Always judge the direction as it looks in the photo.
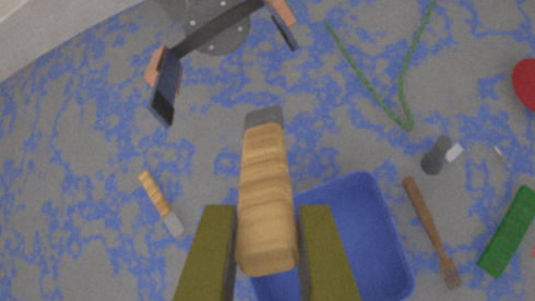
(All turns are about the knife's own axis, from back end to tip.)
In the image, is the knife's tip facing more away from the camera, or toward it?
away
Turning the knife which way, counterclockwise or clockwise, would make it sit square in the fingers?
clockwise
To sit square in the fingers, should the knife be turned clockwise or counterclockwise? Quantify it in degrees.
clockwise, 16°
